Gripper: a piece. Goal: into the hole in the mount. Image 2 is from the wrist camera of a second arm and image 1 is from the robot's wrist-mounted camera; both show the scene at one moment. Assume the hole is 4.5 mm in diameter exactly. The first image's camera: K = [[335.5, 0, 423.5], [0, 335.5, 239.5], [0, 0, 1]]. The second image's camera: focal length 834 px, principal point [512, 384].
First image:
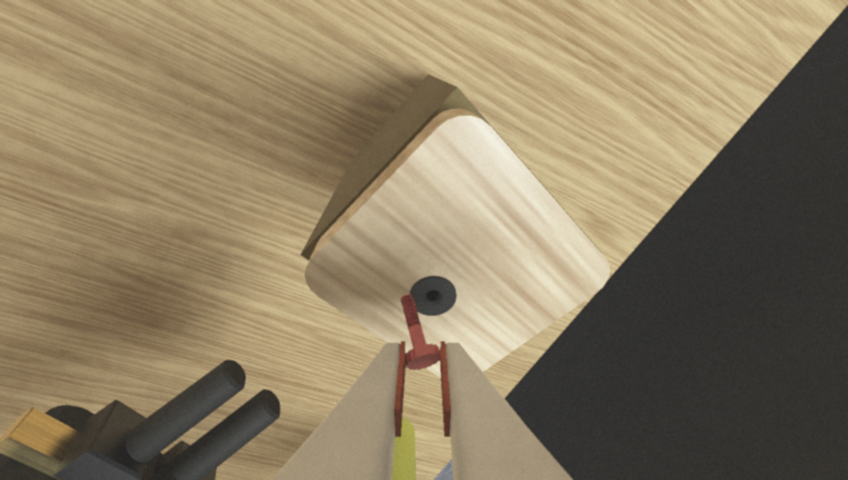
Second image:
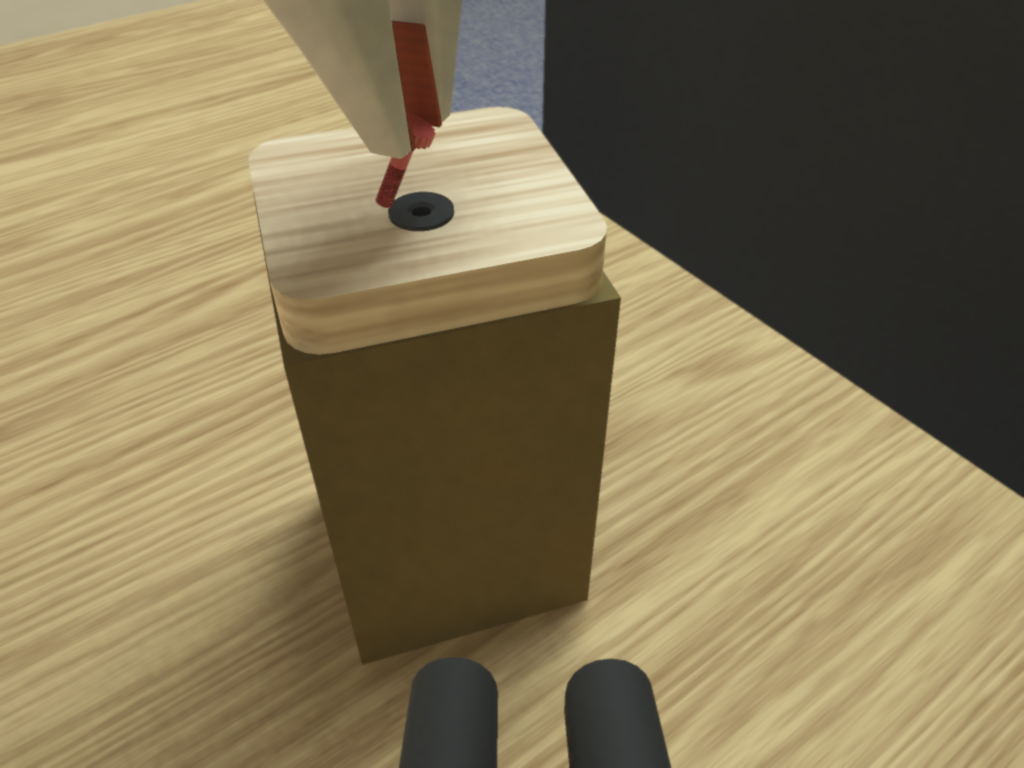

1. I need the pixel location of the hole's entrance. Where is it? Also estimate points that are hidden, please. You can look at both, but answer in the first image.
[433, 297]
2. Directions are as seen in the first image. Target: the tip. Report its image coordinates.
[406, 297]
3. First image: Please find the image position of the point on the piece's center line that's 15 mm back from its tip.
[419, 344]
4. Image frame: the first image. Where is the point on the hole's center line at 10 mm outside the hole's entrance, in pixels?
[435, 318]
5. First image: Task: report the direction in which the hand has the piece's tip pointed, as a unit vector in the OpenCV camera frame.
[-0.26, -0.73, 0.63]
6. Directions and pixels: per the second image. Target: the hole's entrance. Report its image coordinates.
[421, 208]
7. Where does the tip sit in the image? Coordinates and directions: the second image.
[383, 202]
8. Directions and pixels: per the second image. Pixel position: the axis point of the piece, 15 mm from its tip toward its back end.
[406, 144]
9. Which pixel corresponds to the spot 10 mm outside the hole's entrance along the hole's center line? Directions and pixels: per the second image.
[417, 169]
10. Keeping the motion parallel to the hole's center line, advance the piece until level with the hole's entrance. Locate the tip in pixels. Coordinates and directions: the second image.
[385, 222]
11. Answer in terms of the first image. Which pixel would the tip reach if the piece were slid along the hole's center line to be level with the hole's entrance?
[406, 287]
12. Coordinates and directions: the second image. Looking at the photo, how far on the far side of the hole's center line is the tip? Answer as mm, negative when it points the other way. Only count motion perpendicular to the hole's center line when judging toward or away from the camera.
-4.3
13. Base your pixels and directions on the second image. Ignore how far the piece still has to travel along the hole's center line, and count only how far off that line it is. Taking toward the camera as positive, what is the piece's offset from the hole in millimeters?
4.3 mm
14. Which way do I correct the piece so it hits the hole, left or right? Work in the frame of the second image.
right
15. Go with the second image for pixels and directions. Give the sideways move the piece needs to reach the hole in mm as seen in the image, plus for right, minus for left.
+8.2 mm
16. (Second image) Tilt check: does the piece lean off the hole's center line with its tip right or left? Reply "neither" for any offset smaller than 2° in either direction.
Left
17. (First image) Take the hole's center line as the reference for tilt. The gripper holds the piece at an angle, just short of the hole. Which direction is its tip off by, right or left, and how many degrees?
Left, 11.4 degrees
